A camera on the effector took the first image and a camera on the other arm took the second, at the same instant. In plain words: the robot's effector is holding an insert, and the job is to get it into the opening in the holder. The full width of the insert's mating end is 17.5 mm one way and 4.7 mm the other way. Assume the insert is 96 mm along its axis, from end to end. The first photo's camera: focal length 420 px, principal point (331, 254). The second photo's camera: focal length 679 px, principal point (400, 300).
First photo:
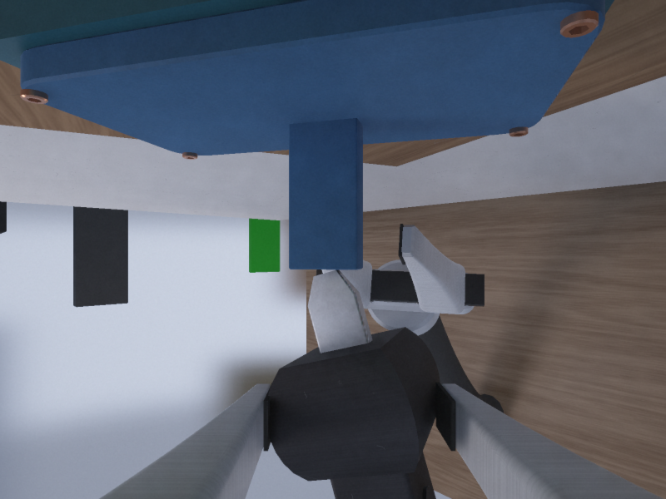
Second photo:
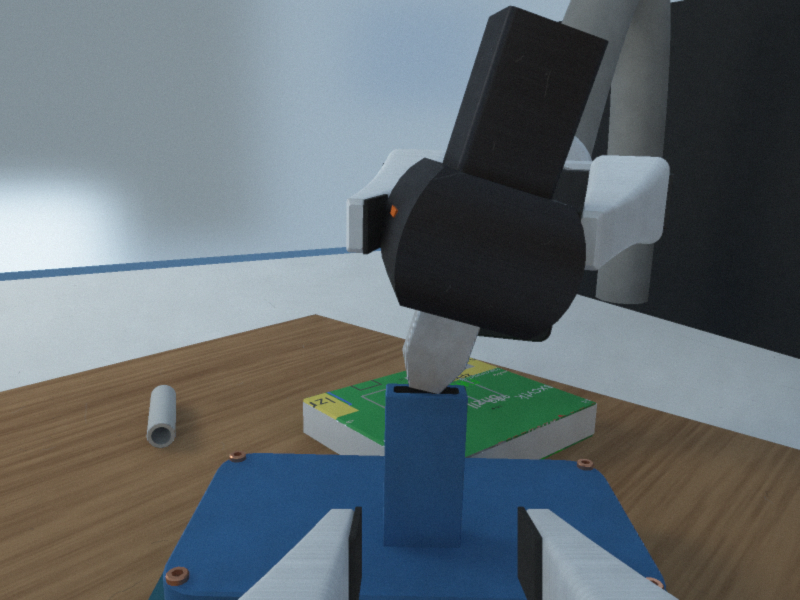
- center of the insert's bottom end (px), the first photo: (326, 273)
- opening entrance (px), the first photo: (326, 269)
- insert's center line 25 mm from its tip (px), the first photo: (346, 348)
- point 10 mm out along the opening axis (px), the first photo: (326, 300)
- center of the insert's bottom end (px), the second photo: (423, 388)
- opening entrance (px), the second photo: (426, 390)
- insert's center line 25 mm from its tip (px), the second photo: (452, 303)
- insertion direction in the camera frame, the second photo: [-0.02, 0.97, 0.24]
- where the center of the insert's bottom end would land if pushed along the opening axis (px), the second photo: (423, 393)
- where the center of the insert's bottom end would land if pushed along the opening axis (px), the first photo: (326, 268)
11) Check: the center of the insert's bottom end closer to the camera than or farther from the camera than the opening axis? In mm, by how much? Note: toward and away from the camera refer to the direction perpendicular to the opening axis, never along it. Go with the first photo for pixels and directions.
3 mm farther
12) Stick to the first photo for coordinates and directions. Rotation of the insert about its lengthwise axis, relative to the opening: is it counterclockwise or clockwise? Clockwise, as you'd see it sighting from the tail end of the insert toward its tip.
counterclockwise
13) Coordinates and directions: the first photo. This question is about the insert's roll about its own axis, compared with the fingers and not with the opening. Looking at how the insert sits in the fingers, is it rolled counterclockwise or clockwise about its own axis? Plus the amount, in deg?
23 degrees counterclockwise
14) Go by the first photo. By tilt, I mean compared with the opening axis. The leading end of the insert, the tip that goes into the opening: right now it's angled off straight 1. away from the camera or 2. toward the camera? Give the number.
1
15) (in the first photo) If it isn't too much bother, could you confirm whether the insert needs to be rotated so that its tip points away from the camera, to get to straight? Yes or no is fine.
No
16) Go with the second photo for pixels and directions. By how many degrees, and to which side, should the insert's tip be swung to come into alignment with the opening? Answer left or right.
16 degrees, right
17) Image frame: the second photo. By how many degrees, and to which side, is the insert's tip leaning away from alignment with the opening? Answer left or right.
16 degrees, left
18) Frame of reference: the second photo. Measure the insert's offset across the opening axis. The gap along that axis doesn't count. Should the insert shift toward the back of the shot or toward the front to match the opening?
Toward the back
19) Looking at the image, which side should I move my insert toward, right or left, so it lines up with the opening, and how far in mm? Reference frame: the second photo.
Right, 1 mm
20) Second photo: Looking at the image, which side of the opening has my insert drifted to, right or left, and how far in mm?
Left, 1 mm
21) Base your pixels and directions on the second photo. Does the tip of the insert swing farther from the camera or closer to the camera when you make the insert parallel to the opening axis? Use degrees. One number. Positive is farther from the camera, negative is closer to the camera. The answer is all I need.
1
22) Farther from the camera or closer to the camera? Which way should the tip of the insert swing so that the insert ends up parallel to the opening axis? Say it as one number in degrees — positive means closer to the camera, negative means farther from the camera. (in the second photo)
-1
